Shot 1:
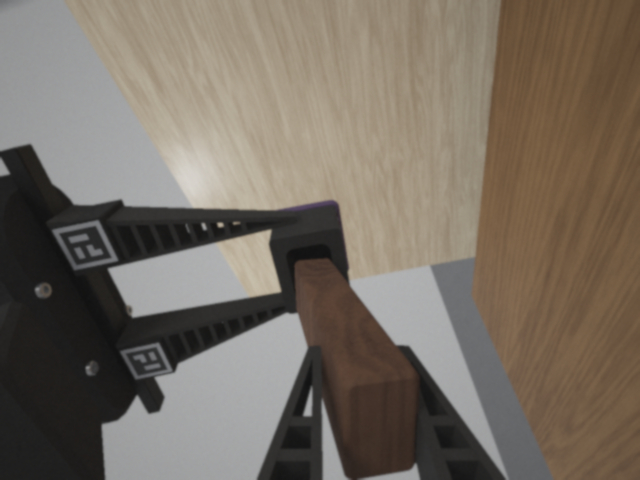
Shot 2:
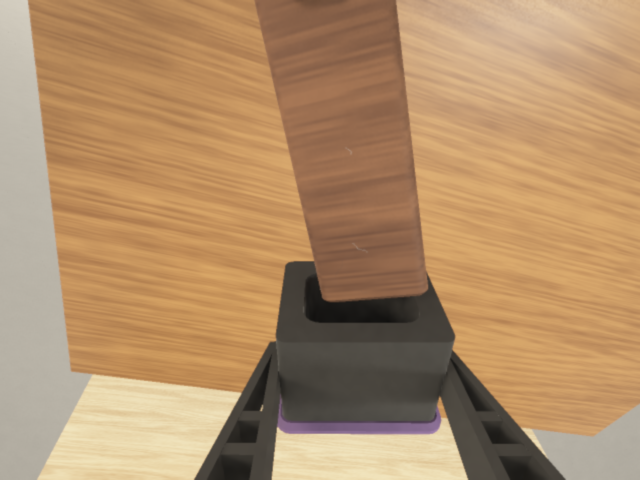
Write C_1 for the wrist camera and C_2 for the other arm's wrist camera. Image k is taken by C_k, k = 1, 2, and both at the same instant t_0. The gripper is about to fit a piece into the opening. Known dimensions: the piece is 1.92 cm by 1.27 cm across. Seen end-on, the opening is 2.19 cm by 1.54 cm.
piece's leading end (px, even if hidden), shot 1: (313, 285)
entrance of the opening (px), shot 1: (312, 273)
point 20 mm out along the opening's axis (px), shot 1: (314, 308)
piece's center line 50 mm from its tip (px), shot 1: (351, 364)
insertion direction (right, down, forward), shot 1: [-0.03, -0.44, 0.90]
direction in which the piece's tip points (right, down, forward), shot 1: [-0.16, -0.22, 0.96]
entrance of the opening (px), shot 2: (359, 295)
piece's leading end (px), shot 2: (375, 284)
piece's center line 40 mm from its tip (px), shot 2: (337, 60)
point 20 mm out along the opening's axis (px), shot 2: (365, 204)
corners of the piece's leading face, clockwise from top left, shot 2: (335, 275), (419, 267), (423, 295), (327, 302)
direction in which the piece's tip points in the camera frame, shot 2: [0.21, 0.92, 0.34]
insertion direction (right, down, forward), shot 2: [0.01, 0.86, 0.51]
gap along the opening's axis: 3.0 mm
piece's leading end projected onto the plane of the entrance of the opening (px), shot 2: (373, 296)
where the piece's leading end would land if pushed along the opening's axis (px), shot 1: (313, 280)
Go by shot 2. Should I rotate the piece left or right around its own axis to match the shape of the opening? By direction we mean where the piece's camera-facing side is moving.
right
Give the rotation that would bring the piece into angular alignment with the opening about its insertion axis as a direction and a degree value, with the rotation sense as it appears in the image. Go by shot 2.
anticlockwise 10 deg
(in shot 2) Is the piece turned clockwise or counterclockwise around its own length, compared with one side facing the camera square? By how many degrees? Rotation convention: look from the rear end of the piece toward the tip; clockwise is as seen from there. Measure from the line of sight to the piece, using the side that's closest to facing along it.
clockwise, 7 deg
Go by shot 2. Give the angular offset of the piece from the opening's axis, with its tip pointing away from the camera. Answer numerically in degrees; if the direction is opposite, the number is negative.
-8
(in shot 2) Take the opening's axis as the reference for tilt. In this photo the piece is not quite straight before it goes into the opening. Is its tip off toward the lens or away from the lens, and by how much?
Toward the lens, 8°
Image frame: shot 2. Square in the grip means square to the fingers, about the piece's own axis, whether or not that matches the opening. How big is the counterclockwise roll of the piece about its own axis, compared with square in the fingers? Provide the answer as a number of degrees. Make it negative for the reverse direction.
+1
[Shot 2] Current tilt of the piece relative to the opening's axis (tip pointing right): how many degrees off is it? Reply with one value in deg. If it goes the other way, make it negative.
+13
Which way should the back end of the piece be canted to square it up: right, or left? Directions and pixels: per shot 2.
It should be canted right.
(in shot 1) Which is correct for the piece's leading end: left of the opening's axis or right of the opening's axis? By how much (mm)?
right, 0.2 mm
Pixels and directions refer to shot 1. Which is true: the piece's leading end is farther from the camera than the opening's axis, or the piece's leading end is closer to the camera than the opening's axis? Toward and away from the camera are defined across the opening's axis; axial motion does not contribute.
farther
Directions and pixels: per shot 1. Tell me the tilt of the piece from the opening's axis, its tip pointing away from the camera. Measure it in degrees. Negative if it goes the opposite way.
+13
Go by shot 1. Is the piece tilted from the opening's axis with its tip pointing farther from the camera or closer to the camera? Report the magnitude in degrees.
farther, 13 deg
